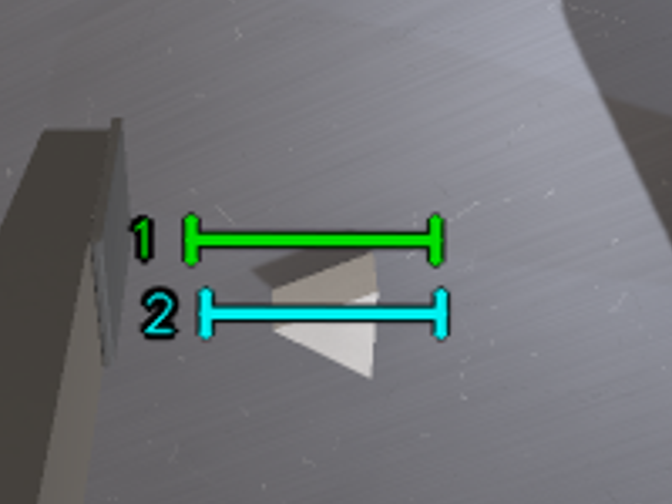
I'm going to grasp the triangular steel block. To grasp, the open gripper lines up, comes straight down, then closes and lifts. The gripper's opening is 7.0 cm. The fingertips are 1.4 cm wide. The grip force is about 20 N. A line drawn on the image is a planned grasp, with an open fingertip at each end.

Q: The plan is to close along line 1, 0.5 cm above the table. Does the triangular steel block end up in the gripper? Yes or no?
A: No
